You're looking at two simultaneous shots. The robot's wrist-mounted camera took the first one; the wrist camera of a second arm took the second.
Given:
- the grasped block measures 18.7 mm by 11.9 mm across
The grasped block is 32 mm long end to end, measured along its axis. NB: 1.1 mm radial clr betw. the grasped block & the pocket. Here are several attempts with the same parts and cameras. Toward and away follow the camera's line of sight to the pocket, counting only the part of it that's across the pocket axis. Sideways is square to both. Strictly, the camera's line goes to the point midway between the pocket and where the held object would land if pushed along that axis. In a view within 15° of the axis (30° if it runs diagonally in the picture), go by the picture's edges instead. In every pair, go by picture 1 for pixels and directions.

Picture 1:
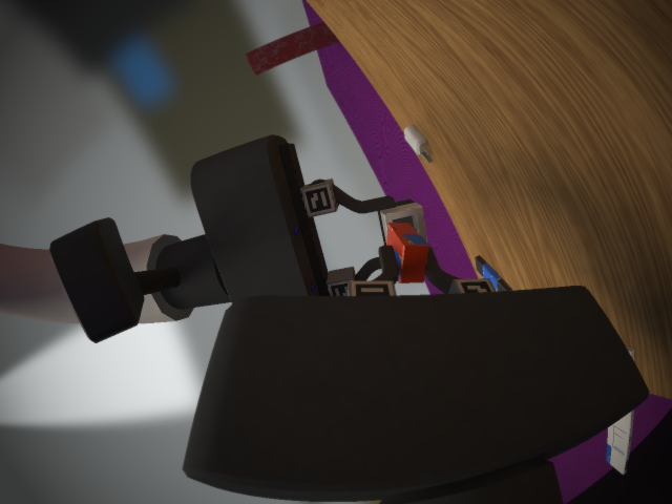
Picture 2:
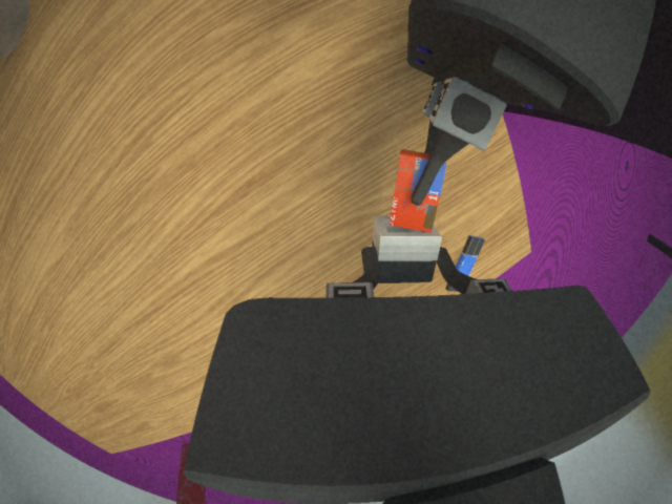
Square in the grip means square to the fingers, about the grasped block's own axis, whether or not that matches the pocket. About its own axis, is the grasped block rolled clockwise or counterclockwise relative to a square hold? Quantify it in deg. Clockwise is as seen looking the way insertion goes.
0°
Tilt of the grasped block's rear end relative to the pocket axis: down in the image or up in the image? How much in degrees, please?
4° down
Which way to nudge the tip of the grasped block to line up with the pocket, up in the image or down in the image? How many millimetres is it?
1.0 mm up

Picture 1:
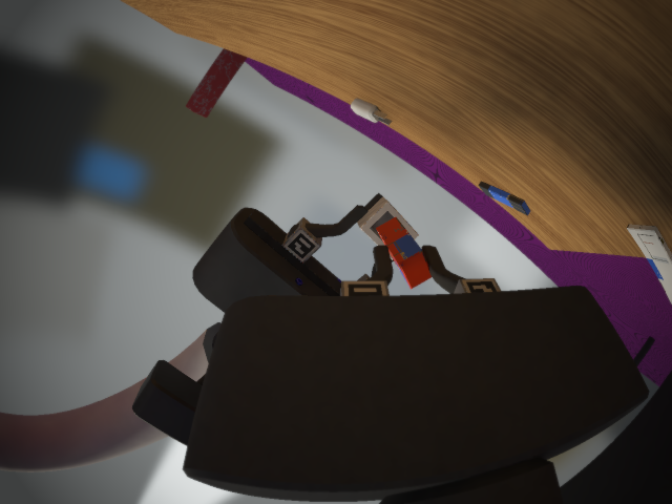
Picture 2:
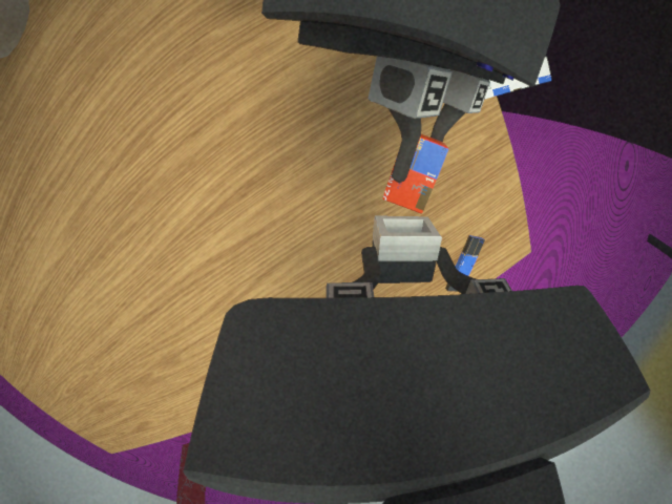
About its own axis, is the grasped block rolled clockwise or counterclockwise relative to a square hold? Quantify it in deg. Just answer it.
29° counterclockwise
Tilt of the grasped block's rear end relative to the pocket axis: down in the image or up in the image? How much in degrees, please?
12° down
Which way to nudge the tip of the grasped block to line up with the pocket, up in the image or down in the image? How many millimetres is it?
2.3 mm down

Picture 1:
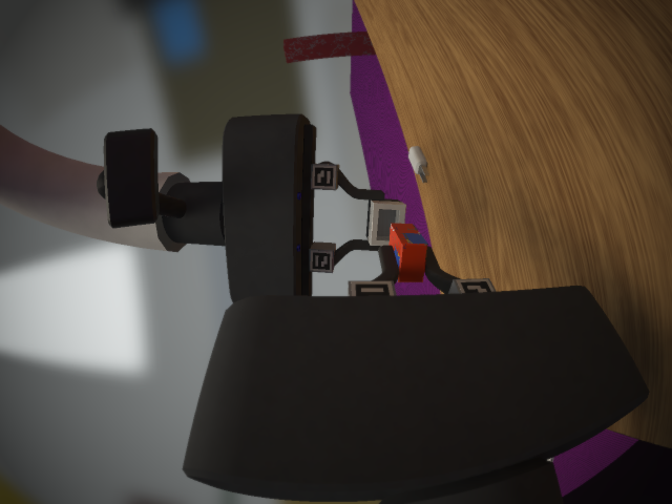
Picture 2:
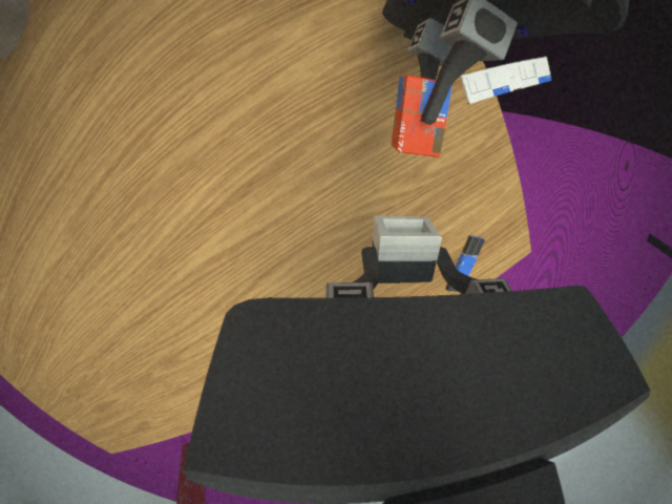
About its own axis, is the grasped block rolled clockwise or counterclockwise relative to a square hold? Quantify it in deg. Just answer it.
0°
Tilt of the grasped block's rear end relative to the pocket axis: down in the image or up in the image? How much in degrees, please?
4° down
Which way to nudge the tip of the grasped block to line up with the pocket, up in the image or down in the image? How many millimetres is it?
0.1 mm down

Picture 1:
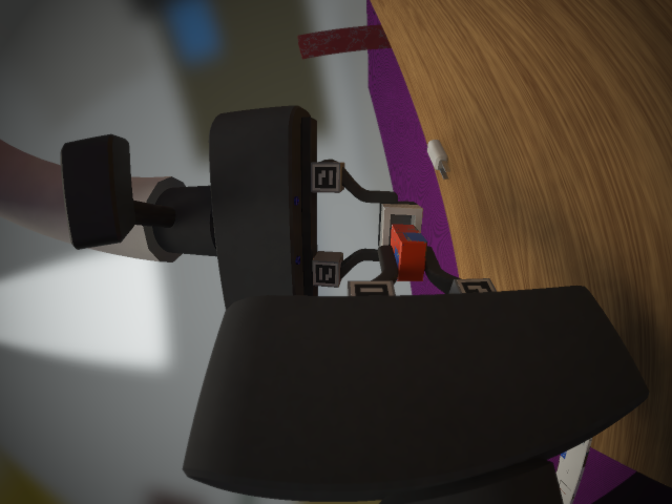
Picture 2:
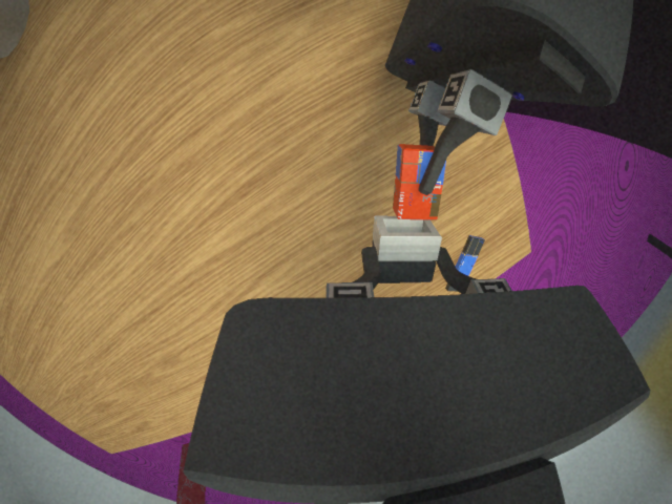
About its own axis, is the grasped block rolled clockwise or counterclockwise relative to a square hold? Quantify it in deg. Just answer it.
0°
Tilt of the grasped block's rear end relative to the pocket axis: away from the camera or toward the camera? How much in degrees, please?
0°
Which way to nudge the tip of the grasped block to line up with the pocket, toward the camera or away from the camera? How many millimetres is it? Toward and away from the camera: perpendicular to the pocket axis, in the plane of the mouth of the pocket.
1.7 mm toward
